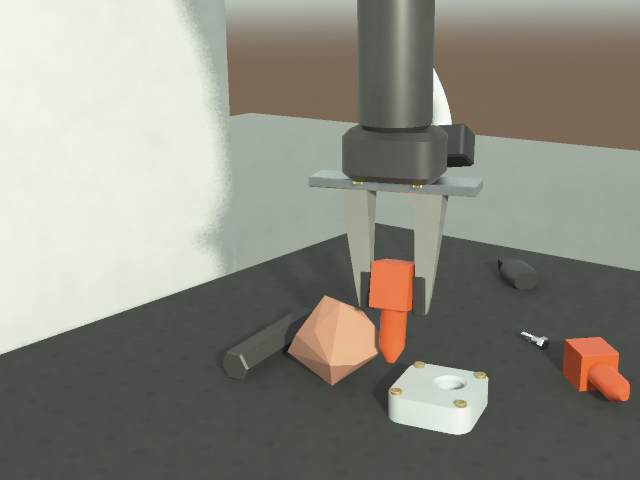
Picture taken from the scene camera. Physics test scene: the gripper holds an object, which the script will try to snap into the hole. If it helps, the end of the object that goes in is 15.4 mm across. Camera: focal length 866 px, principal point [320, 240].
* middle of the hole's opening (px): [450, 382]
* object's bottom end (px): [390, 361]
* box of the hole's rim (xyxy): [436, 376, 464, 388]
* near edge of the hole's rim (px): [450, 388]
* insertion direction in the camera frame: [0.02, 0.96, 0.27]
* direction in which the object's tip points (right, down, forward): [-0.06, 0.99, 0.09]
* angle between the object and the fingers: 11.8 deg
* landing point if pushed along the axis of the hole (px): [390, 372]

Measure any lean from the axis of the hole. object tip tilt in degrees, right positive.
-3.2

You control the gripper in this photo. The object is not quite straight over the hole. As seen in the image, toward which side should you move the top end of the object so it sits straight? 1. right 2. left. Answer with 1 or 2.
2

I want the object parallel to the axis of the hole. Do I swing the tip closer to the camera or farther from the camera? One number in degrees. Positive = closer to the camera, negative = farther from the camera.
-11.3

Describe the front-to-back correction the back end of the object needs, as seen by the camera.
Leaning toward the camera

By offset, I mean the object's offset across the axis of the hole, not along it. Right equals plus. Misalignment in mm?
-35.3 mm

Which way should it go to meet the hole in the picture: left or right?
Right

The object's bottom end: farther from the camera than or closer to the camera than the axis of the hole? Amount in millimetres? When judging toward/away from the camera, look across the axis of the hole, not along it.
10.5 mm farther

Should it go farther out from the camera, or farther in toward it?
Farther in toward the camera, 10.5 mm.
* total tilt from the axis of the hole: 11.8 deg
